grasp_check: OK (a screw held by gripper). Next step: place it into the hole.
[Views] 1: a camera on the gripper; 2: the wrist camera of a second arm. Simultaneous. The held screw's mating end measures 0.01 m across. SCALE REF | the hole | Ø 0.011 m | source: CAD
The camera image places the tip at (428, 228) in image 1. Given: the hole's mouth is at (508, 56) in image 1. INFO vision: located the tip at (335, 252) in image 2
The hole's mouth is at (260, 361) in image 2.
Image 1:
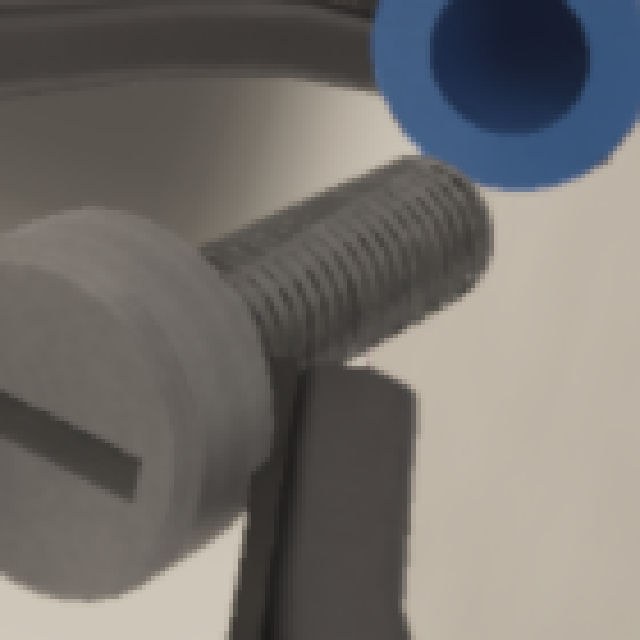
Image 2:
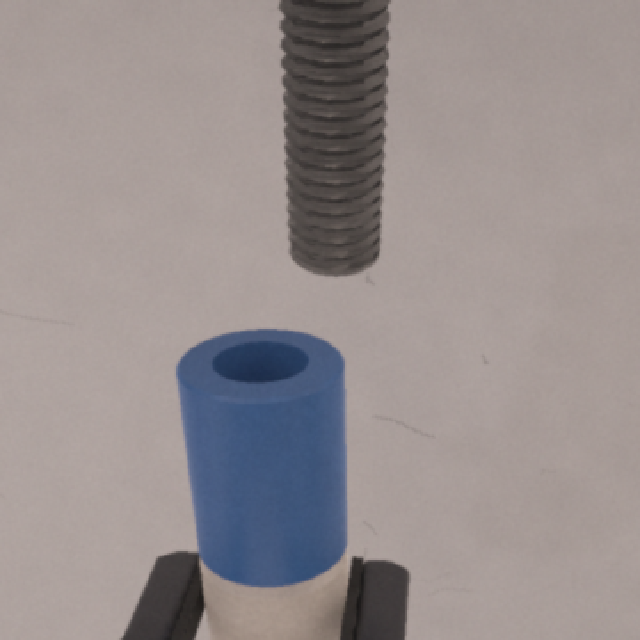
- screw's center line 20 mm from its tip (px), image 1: (264, 311)
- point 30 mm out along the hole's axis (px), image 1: (383, 180)
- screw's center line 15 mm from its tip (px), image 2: (335, 113)
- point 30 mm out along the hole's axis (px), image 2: (240, 73)
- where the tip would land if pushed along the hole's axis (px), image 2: (337, 360)
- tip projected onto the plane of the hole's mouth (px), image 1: (476, 175)

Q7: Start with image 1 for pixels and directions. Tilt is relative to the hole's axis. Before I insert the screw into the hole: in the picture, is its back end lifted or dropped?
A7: Lifted

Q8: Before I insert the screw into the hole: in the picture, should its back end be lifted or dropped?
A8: Dropped

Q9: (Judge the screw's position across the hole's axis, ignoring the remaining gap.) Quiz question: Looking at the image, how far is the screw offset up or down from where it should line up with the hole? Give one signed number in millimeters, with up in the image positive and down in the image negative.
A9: -8.5 mm

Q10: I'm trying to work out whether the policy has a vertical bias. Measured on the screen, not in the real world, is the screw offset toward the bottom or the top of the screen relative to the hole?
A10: Bottom
